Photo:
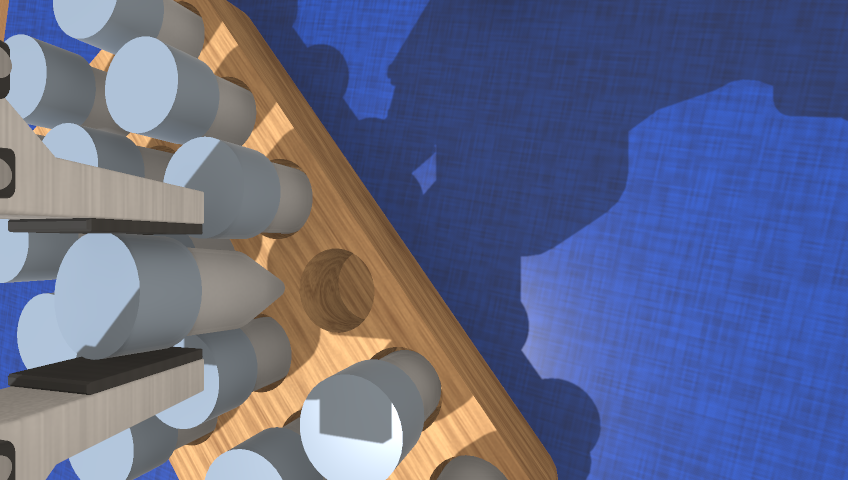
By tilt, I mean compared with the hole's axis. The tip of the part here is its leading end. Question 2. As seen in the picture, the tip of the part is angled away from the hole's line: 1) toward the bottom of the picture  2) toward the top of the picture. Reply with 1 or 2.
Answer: 1
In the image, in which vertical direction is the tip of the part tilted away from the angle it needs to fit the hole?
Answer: Down
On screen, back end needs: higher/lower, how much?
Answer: Lower, 4°
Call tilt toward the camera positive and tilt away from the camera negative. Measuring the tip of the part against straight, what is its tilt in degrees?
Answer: +3°
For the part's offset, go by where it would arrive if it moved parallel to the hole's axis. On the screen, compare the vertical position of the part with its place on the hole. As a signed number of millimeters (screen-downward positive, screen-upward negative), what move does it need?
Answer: +3.5 mm
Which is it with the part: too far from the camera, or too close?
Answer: Too far from the camera, 18.7 mm.
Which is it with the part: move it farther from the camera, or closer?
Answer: Move it closer to the camera, 18.7 mm.
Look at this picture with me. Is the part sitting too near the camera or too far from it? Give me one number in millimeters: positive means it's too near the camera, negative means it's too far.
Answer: -18.7 mm
